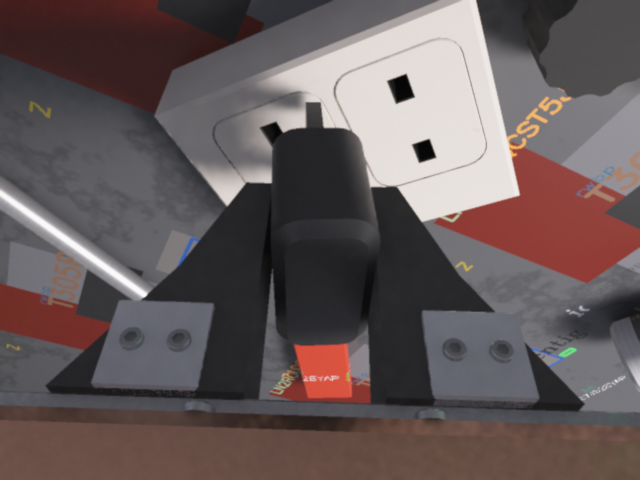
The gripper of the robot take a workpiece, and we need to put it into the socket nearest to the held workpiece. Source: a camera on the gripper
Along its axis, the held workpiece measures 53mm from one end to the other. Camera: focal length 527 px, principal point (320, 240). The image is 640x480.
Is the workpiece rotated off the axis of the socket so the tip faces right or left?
left
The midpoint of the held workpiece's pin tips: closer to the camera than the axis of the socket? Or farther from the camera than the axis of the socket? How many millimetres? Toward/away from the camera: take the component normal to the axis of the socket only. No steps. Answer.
closer, 10 mm
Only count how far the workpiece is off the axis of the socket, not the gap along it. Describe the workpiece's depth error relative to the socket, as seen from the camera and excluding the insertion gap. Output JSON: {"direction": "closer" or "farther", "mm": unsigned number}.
{"direction": "closer", "mm": 10}
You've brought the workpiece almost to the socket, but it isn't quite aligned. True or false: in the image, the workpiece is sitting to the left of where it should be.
False
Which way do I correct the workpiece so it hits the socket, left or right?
left
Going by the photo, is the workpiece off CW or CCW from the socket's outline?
It's off 25° CW.
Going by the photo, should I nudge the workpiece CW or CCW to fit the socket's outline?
Nudge it 25° CCW.
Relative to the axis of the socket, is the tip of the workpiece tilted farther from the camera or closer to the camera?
farther
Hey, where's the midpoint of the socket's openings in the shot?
(291, 162)
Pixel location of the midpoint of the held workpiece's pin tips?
(312, 146)
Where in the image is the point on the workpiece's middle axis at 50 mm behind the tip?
(323, 286)
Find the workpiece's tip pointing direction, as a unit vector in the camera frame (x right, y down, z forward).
[-0.06, -0.72, 0.70]
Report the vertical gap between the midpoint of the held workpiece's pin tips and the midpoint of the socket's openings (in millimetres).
4 mm
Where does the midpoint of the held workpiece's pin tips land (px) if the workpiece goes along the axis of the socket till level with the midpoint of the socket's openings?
(313, 136)
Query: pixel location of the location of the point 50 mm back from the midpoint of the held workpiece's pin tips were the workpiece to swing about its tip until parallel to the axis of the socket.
(304, 292)
